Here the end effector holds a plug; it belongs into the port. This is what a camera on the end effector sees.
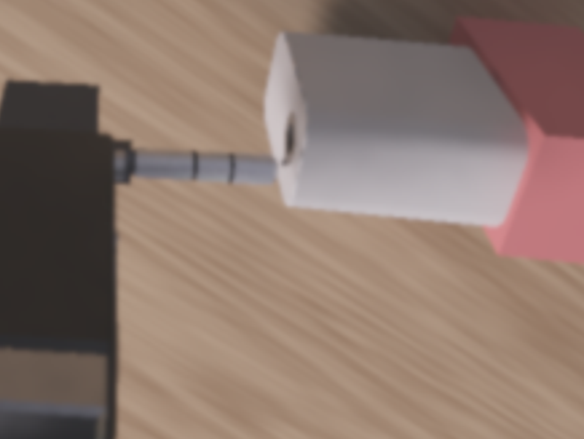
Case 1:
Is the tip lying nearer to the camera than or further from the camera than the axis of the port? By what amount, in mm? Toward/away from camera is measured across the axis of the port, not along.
Unclear from this view: somewhere between 14.0 mm nearer and 2.0 mm nearer. A closer look or another angle would help.

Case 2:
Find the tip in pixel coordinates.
x=275, y=169

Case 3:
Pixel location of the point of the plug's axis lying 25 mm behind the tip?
x=154, y=163

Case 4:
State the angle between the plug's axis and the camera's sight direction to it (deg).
77.1°

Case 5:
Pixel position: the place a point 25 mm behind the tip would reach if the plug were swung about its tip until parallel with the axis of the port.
x=155, y=158

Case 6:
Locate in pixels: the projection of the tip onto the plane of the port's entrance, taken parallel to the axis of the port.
x=292, y=171
